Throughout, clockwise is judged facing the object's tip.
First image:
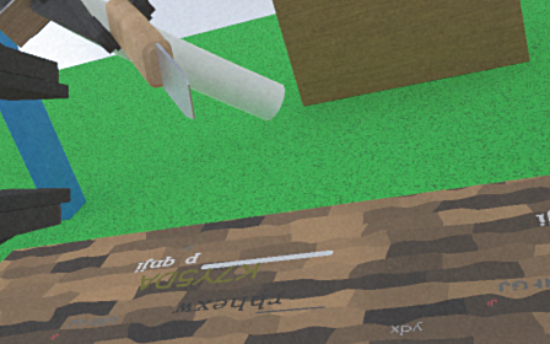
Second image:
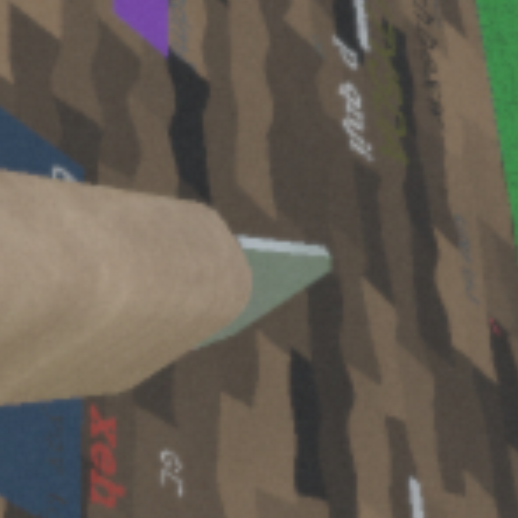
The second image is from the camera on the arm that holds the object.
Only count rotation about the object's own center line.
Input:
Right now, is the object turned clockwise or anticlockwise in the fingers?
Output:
clockwise
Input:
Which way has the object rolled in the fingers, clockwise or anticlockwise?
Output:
clockwise
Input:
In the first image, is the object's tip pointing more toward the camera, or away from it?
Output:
toward
